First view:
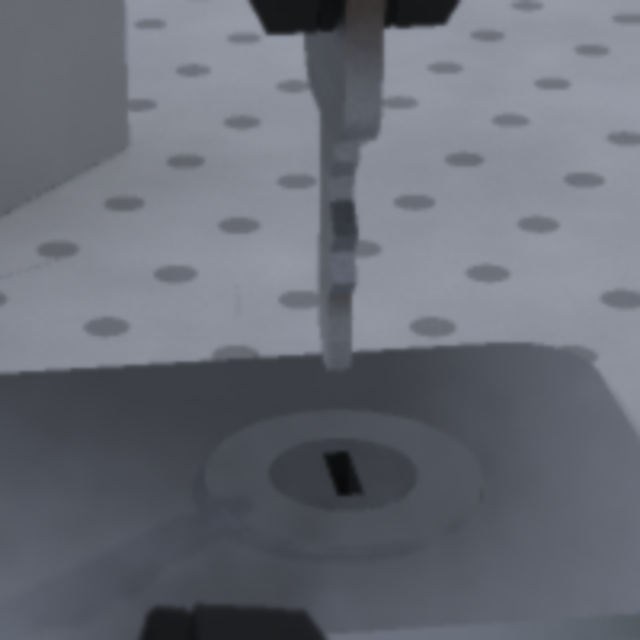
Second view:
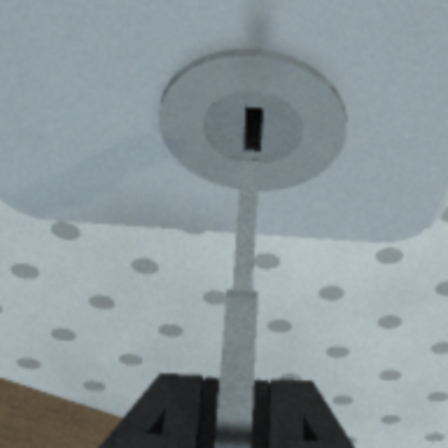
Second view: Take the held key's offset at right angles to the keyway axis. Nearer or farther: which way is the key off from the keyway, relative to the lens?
Nearer
